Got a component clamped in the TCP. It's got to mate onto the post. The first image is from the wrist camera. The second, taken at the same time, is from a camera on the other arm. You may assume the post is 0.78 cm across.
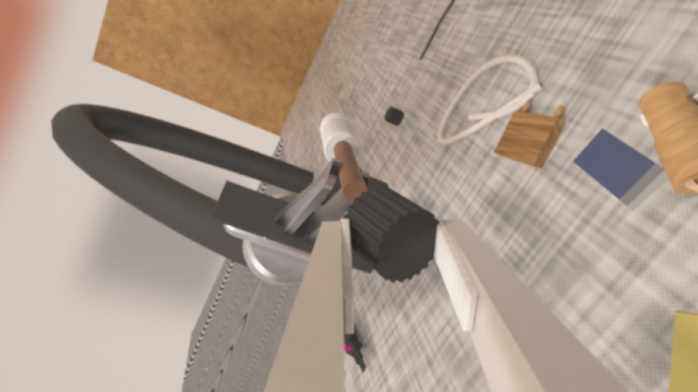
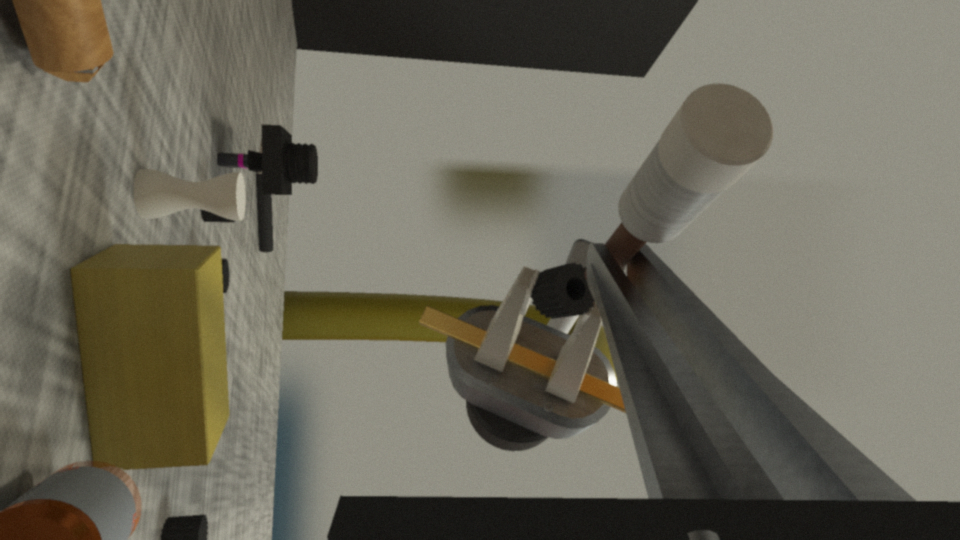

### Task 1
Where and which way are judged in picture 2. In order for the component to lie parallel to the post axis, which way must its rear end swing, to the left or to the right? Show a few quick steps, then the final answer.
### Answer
Leading end at (575, 288)
10 mm back along its center line: (559, 292)
If it were straight, that would be at (569, 296)
The difference has a component of 10.0 px to the left
At about 2.73 px/mm, that's 10.0 / 2.73 = 3.7 mm
Its rear end leans asin(3.7 / 10) = 22° that way, so its leading end points to the right
Answer: Right
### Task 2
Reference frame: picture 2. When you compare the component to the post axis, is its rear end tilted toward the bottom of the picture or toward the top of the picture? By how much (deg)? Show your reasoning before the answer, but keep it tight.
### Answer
Leading end at (575, 288)
10 mm back along its center line: (559, 292)
If it were straight, that would be at (569, 296)
The difference has a component of 3.9 px toward the top of the picture
At about 2.66 px/mm, that's 3.9 / 2.66 = 1.5 mm
Its rear end leans asin(1.5 / 10) = 9° that way, so its leading end points toward the bottom of the picture
Answer: Up, 9 deg
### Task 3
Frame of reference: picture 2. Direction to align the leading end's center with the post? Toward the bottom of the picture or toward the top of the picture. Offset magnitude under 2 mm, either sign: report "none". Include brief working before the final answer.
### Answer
Leading end at (575, 288), post at (597, 275)
Gap along the axis ≈ 28.0 mm
Pushed straight on, it lands at (597, 261)
Its miss has a component of 13.4 px toward the top of the picture
Scale that way ≈ 3.17 px/mm
Offset = 13.4 / 3.17 = 4.2 mm
Answer: Down
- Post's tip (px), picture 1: (355, 191)
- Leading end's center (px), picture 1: (373, 219)
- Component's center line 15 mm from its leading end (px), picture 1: (408, 246)
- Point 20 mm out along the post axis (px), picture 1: (363, 219)
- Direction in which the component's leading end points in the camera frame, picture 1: [-0.49, -0.36, 0.80]
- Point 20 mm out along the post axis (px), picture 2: (581, 294)
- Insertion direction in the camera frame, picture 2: [0.08, -0.32, -0.94]
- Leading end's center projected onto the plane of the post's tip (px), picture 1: (359, 179)
